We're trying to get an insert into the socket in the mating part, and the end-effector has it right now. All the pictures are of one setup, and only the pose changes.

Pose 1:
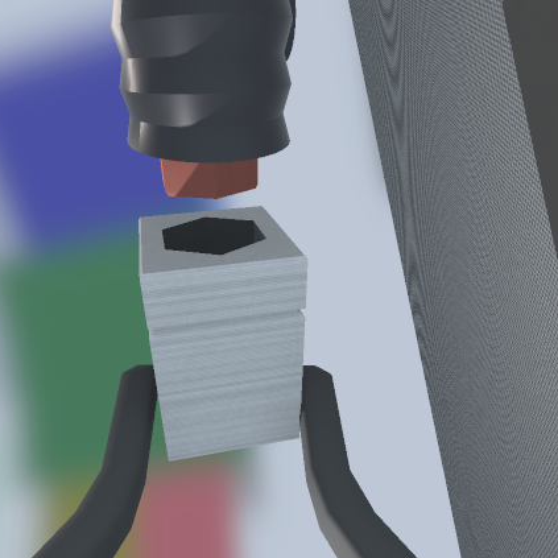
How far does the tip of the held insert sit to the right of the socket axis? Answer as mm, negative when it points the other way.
0.0
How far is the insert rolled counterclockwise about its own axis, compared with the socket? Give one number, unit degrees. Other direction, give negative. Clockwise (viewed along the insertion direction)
0.0
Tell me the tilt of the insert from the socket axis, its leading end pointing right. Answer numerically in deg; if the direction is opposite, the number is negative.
0.0
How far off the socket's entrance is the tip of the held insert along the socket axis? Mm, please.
7.1 mm

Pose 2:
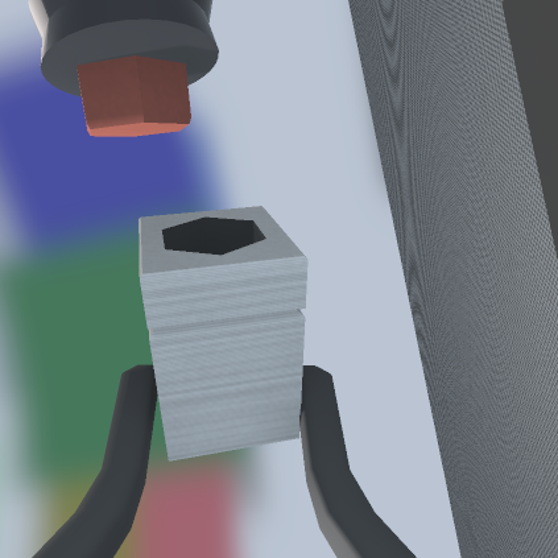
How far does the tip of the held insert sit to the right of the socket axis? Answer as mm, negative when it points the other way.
-8.6
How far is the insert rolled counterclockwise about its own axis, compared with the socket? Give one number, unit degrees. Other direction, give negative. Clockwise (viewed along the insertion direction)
6.8
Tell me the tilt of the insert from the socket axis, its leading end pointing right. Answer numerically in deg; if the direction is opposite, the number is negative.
1.1
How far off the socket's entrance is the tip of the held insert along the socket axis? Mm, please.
15.1 mm

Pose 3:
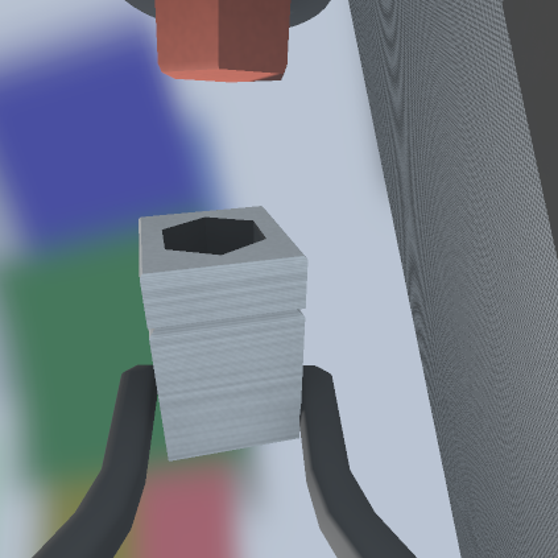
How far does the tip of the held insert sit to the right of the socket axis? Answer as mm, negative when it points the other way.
2.7
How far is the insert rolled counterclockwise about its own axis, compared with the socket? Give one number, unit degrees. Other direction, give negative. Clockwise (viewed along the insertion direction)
-14.6
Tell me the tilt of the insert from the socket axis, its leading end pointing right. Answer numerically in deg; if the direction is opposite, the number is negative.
-3.3
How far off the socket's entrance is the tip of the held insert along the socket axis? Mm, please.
21.1 mm

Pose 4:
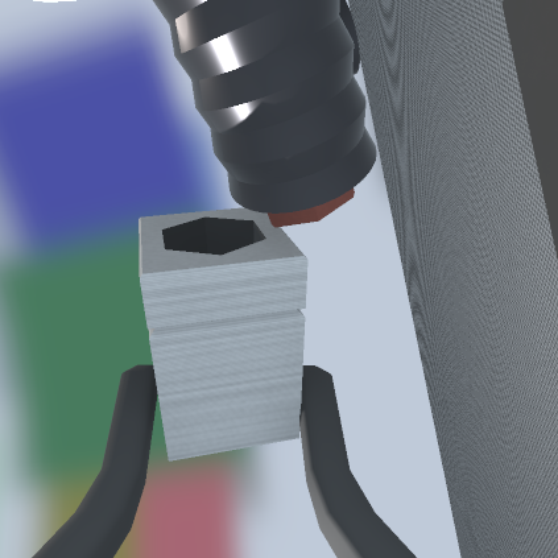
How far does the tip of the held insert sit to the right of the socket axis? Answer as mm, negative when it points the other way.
14.6
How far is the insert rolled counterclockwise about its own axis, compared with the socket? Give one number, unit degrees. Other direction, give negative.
-8.5
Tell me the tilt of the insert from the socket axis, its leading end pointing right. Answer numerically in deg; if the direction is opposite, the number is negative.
19.2
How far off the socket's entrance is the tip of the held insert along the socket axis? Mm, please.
3.0 mm
